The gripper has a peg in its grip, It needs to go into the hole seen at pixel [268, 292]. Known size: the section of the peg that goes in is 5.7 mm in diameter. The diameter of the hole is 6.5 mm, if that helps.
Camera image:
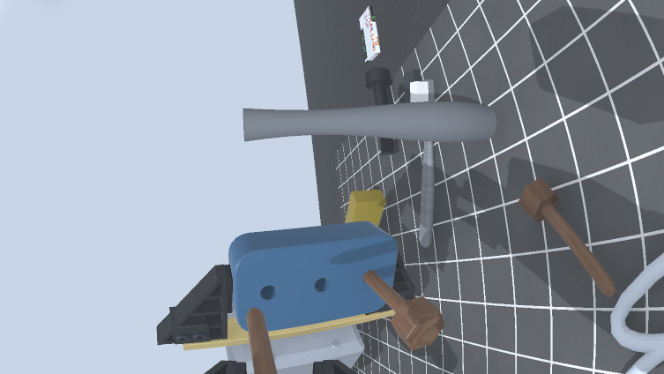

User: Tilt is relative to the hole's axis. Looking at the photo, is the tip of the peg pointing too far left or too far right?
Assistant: It's pointing too far right.

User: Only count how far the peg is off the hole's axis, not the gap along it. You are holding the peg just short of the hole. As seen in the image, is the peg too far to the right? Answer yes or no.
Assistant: No

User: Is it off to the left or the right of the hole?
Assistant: left

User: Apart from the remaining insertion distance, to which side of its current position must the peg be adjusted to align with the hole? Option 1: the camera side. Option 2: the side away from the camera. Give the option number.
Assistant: 2

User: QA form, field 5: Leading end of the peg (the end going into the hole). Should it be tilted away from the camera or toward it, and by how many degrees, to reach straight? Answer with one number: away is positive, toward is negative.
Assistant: -2.1°

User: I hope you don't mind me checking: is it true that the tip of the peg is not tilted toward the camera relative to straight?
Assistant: Yes
